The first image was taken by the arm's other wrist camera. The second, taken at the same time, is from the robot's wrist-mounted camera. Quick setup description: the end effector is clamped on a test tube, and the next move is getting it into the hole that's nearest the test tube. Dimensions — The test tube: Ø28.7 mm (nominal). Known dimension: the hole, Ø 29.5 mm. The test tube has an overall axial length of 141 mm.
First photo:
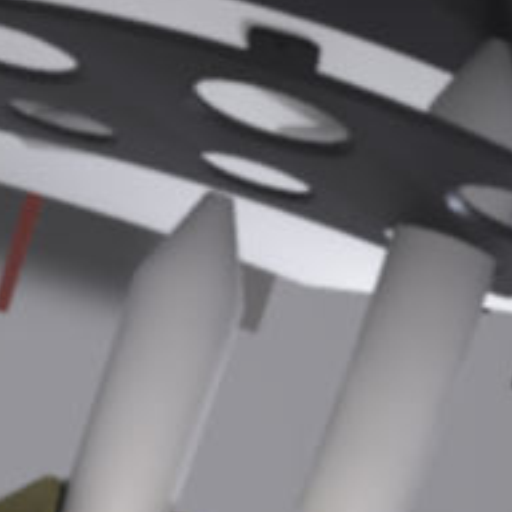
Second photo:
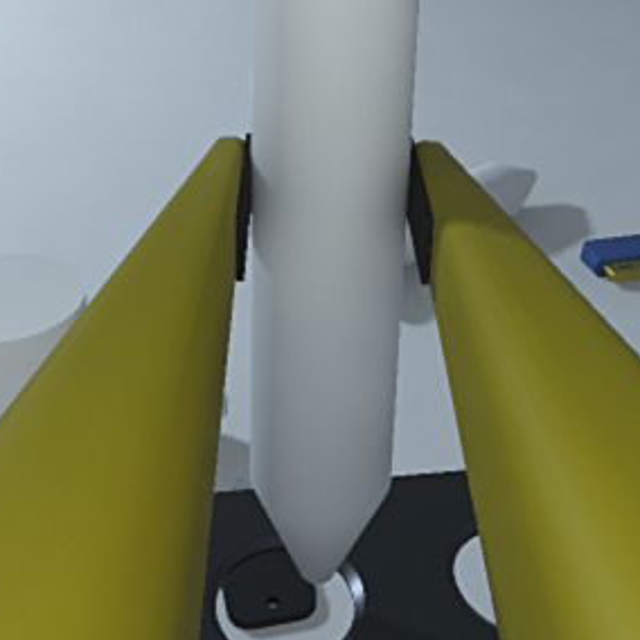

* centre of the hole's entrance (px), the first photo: (253, 178)
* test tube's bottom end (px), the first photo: (220, 195)
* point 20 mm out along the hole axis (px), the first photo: (229, 250)
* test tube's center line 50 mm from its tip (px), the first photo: (159, 380)
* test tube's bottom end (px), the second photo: (317, 570)
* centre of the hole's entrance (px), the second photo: (285, 596)
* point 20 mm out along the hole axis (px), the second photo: (286, 521)
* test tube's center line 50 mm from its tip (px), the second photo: (323, 368)
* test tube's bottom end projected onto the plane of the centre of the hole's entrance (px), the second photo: (316, 596)
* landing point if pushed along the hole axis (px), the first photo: (229, 169)

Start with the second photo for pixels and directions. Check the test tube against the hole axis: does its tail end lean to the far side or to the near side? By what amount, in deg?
0°

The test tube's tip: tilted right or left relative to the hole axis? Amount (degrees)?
0°
